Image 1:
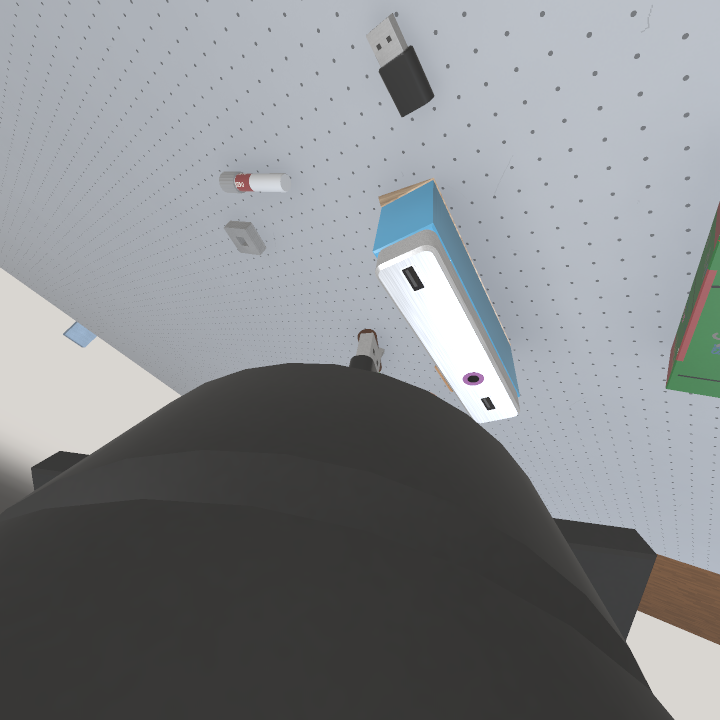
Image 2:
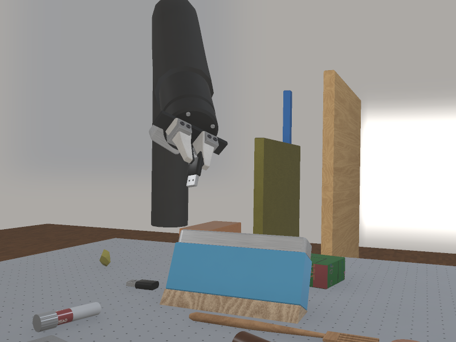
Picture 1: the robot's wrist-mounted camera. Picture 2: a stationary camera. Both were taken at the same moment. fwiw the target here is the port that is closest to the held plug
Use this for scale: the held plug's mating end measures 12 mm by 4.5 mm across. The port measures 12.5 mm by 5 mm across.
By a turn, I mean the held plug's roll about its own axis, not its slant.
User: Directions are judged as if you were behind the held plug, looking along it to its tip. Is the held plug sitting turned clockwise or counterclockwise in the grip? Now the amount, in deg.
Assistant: Counterclockwise, 16.1°

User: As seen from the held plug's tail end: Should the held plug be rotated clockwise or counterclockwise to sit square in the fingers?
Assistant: Clockwise

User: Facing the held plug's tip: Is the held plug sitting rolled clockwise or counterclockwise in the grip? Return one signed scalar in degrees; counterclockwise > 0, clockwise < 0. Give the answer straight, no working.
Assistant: -16.1

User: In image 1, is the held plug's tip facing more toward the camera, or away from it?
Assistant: Away

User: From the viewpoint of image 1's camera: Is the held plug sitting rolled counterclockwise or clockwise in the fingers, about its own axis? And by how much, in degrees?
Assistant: Counterclockwise, 16.1°
